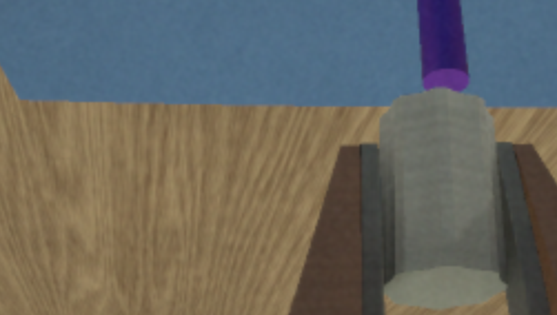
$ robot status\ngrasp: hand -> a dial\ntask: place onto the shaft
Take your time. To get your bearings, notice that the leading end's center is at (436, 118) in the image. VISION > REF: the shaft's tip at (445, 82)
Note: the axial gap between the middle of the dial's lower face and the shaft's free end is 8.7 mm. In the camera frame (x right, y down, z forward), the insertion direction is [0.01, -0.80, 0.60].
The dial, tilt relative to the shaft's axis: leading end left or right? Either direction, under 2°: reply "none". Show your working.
Leading end at (436, 118)
20 mm back along its center line: (442, 260)
If it were straight, that would be at (445, 260)
The difference has a component of 2.4 px left
At about 8.44 px/mm, that's 2.4 / 8.44 = 0.3 mm
Its rear end leans asin(0.3 / 20) = 1° that way, so its leading end points right
Answer: none
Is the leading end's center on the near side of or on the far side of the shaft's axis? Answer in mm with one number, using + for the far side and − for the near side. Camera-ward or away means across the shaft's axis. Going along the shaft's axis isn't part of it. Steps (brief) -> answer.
Leading end at (436, 118), shaft at (445, 82)
Gap along the axis ≈ 8.7 mm
Pushed straight on, it lands at (432, 65)
Its miss has a component of 18.2 px to the near side
Scale that way ≈ 4.13 px/mm
Offset = 18.2 / 4.13 = 4.4 mm
Answer: -4.4
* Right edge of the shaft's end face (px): (469, 80)
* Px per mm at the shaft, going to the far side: 4.0
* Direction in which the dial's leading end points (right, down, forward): [0.03, -0.80, 0.60]
